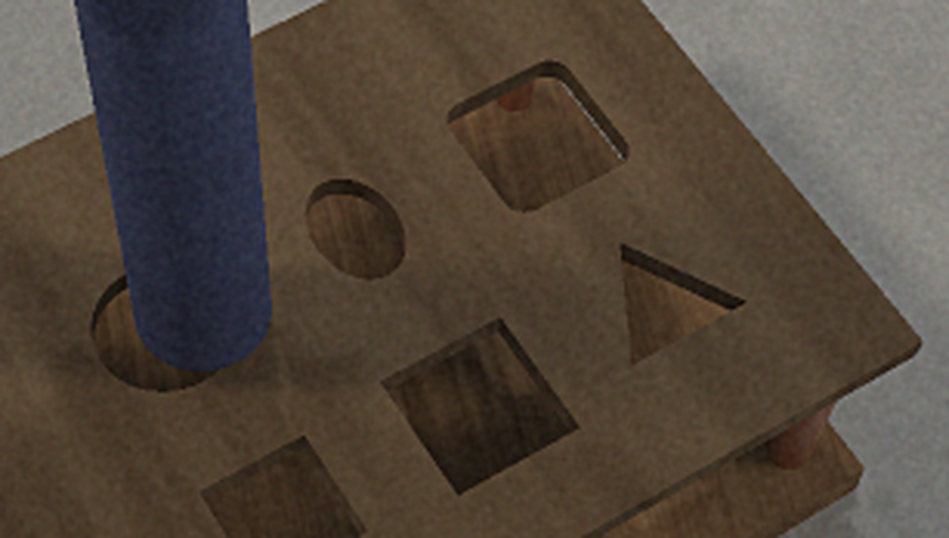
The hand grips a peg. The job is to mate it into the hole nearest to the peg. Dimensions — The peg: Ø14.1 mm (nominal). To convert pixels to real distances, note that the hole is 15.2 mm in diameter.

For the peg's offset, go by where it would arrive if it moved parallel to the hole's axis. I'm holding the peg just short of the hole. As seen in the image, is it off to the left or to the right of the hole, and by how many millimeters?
To the right, 4.1 mm
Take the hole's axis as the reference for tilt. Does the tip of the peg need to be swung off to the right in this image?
No.
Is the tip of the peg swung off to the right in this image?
Yes.
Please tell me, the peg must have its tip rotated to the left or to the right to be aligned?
To the left.
